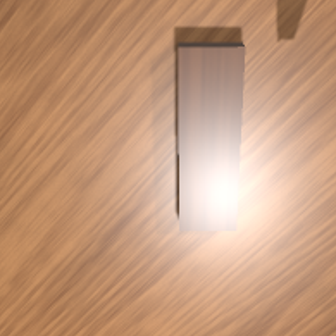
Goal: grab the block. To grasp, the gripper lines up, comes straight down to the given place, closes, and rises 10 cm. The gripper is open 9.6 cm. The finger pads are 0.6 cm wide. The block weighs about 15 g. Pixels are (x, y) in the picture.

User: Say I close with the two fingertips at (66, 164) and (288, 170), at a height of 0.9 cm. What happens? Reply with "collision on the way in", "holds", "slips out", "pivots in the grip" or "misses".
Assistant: holds
